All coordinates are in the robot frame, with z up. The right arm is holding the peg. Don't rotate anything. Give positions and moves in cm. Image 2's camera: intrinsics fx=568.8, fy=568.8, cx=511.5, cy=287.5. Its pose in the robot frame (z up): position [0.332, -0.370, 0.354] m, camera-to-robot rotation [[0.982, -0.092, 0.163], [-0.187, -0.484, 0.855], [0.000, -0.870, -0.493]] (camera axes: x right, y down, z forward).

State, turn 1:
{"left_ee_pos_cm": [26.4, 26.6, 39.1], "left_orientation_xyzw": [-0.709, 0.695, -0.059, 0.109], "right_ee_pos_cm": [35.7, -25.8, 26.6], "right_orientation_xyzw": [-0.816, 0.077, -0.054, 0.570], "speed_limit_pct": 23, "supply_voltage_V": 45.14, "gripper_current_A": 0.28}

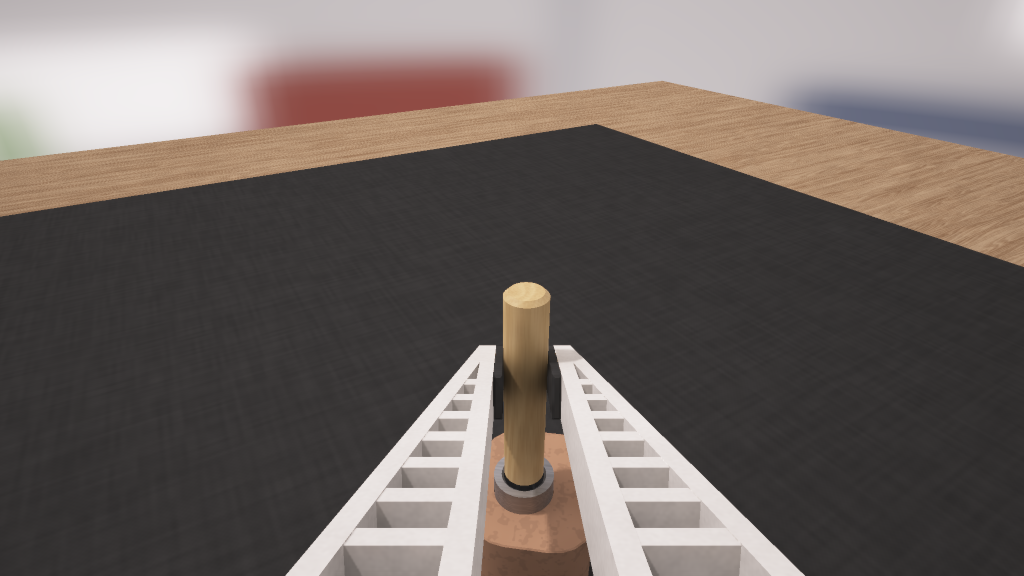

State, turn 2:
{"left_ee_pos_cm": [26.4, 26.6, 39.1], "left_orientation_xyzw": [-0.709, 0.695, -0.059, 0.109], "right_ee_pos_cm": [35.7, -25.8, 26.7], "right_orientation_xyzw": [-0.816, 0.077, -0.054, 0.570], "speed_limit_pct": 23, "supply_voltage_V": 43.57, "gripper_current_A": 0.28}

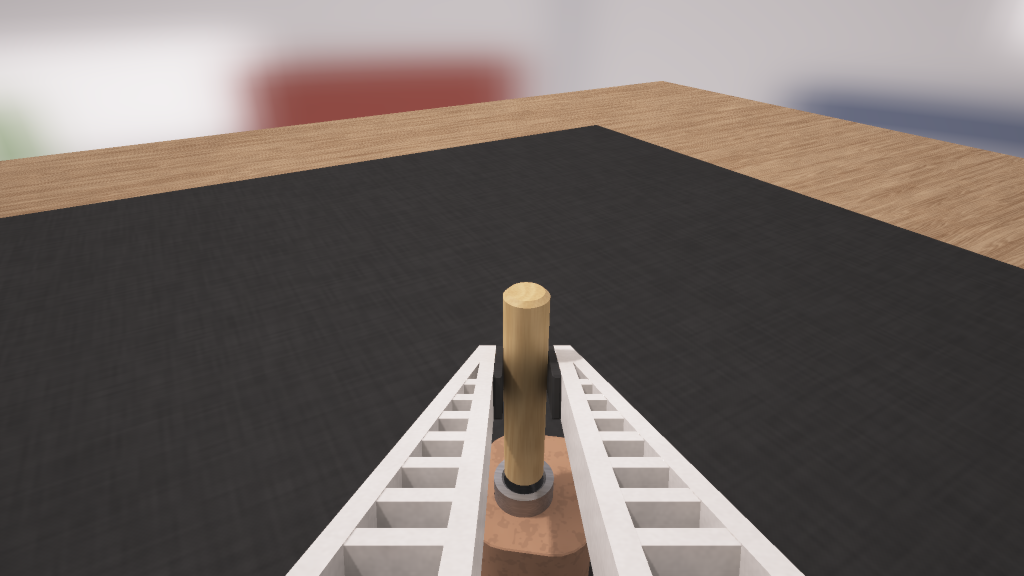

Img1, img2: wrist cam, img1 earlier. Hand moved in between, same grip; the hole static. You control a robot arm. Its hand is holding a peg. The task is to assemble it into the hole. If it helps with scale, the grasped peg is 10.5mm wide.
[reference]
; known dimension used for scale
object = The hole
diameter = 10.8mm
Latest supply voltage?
43.57 V

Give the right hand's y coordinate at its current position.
-25.8 cm

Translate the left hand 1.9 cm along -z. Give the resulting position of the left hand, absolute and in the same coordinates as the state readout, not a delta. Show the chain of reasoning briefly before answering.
Now at [26.4, 26.6, 39.1]
Move by [0.0, 0.0, -1.9]
x: 26.4 + 0.0 = 26.4
y: 26.6 + 0.0 = 26.6
z: 39.1 - 1.9 = 37.2
So: [26.4, 26.6, 37.2]
